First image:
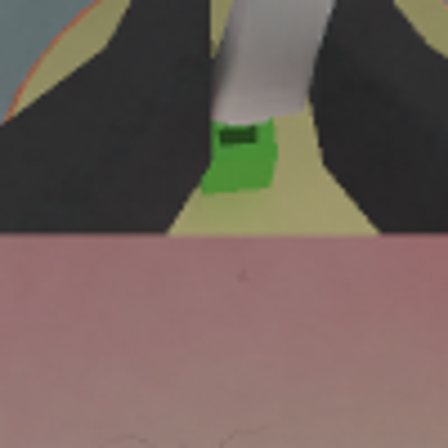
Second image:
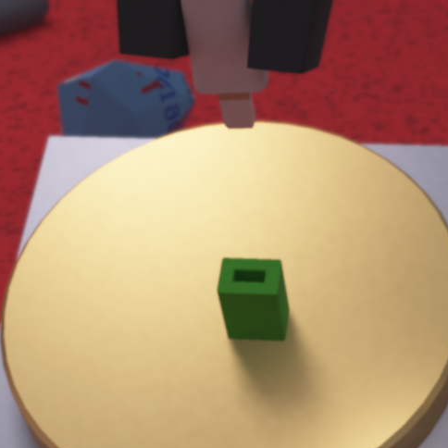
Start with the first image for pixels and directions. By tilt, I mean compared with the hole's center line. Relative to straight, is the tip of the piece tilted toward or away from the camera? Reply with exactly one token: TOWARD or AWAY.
AWAY

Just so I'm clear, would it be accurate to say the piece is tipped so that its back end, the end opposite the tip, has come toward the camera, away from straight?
Yes

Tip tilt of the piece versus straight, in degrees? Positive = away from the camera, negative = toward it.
+3°

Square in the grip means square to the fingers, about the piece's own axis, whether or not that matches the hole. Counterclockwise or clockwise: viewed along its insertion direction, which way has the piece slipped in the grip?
It has slipped counterclockwise in the grip.

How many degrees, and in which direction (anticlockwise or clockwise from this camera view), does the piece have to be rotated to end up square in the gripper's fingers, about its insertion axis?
9°, clockwise

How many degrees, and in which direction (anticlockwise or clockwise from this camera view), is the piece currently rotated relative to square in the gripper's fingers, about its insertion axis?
9°, anticlockwise

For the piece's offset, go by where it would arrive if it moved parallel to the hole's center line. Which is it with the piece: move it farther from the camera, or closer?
Move it farther from the camera, 7.2 mm.

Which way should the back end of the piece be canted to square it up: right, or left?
It should be canted left.

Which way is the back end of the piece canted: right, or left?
It's canted right.

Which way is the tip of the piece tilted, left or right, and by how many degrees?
Left, 3 degrees
